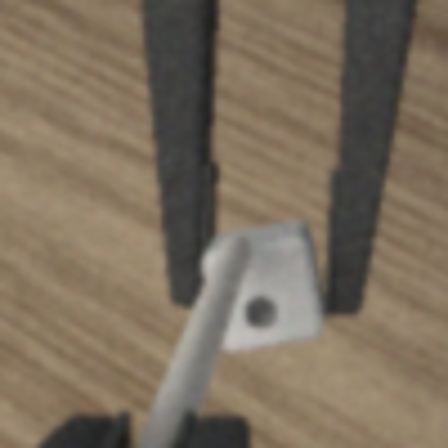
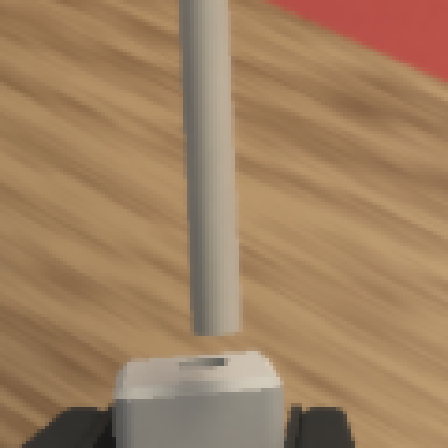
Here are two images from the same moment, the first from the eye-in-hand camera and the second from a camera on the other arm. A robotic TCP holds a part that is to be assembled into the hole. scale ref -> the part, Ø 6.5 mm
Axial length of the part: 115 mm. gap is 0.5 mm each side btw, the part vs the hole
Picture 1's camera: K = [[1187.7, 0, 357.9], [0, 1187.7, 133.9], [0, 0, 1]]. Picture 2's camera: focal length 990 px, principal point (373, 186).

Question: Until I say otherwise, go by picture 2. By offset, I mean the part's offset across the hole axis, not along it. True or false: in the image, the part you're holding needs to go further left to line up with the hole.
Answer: True
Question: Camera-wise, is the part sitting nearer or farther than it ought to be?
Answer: nearer
